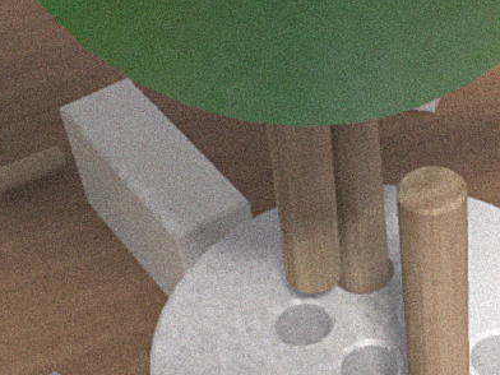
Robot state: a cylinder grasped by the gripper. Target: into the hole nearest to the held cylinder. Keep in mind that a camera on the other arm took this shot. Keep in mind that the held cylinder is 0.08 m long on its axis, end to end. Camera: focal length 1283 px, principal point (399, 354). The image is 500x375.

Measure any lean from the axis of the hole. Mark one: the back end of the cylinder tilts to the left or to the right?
right

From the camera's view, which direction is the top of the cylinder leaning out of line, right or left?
Right

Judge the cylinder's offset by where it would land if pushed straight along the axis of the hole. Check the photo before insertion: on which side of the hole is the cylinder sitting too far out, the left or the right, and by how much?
The right, 3.2 mm

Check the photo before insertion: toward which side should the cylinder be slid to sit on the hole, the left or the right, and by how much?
The left, 3.2 mm

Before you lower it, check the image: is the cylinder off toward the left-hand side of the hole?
No

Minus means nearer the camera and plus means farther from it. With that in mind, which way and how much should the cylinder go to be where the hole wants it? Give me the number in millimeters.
-4.4 mm
